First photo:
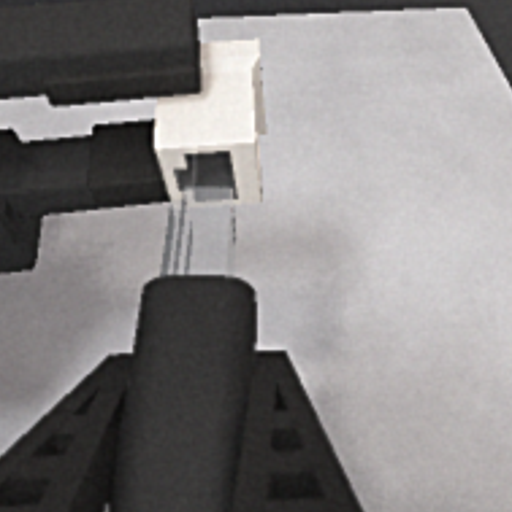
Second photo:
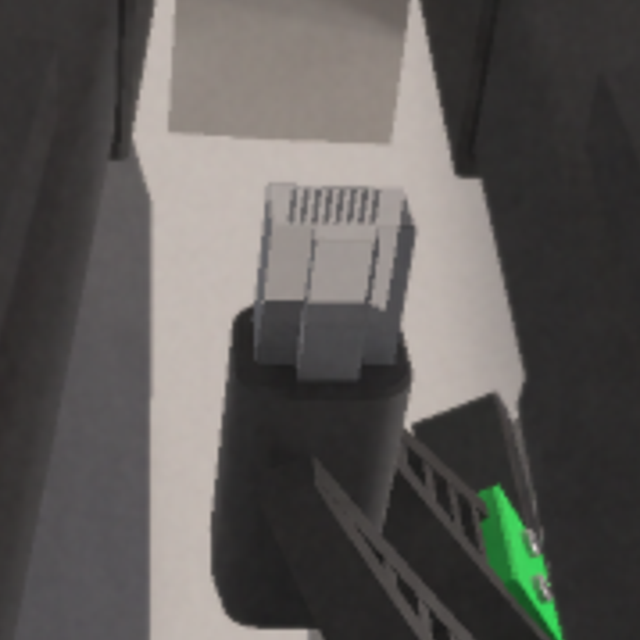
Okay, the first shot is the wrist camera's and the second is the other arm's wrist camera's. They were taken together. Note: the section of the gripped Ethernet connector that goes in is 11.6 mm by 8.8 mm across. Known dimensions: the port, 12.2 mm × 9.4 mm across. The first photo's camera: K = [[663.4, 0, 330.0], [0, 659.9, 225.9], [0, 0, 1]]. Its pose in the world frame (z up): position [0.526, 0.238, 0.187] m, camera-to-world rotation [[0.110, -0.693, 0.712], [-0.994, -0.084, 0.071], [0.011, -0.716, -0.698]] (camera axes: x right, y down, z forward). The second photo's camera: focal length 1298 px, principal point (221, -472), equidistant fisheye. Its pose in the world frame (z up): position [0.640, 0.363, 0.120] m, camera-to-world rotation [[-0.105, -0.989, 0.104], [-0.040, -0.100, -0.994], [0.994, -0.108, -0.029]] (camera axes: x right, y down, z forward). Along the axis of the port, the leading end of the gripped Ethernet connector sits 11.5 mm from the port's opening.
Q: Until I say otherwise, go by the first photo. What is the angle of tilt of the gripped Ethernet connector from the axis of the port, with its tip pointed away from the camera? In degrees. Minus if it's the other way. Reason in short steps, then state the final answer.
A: Tip at (211, 211)
30 mm back along its center line: (192, 413)
If it were straight, that would be at (213, 411)
The difference has a component of 2.0 px away from the camera
At about 3.07 px/mm, that's 2.0 / 3.07 = 0.7 mm
Its tail end leans asin(0.7 / 30) = 1° that way, so its tip points towards the camera
=> -1
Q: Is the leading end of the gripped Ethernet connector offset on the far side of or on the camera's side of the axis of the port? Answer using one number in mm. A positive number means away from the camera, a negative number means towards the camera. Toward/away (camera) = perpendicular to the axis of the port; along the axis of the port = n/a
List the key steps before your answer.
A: The first photo: tip at (211, 211), port at (212, 177)
The second photo: tip at (341, 204), port at (278, 89)
Let g be the gap along the axis, d the offset away from the first photo's camera, and s the offset to the right in the first photo
s ≈ -0.1 mm
In the first photo it looks 4.9 mm out along the axis: 0.76 g + 0.65 d = 4.9
In the second photo it looks 5.9 mm across the axis (right is positive): -0.98 d - 0.18 s = 5.9
Solving: g = 11.6 mm, d = -6.0 mm
=> -6.0
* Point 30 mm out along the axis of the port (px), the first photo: (213, 345)
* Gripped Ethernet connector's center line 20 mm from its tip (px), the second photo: (315, 386)
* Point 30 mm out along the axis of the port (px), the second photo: (251, 364)
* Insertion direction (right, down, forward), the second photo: [0.06, -0.99, -0.12]
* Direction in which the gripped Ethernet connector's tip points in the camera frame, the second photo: [0.07, -1.00, -0.04]
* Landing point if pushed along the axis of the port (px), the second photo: (355, 89)
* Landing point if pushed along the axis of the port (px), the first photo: (211, 152)
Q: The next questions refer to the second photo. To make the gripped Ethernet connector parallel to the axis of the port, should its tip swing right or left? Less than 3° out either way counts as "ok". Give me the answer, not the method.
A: ok
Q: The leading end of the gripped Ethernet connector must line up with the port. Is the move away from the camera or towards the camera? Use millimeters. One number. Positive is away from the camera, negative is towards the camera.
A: -1.2
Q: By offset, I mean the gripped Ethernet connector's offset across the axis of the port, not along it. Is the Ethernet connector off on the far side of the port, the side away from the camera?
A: Yes
